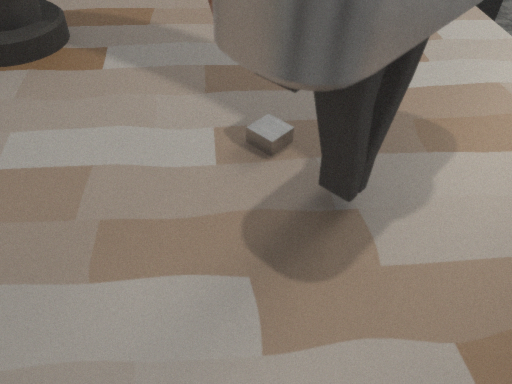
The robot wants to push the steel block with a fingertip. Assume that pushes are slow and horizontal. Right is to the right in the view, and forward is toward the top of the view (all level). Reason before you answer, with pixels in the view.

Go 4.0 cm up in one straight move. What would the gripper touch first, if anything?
Path of the gripper's tip: (342, 184) to (356, 123)
Height above the table: 0.7 cm to 4.7 cm
Nothing is in the way.
Answer: Nothing
